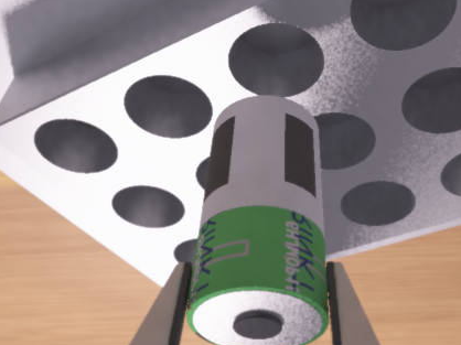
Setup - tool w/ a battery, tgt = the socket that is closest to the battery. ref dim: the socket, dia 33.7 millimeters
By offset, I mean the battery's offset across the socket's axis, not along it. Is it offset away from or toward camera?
Away
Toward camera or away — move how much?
4.7 mm toward the camera.
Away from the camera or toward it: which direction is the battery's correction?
Toward the camera.
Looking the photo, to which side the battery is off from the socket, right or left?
Left
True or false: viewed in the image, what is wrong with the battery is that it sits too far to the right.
False
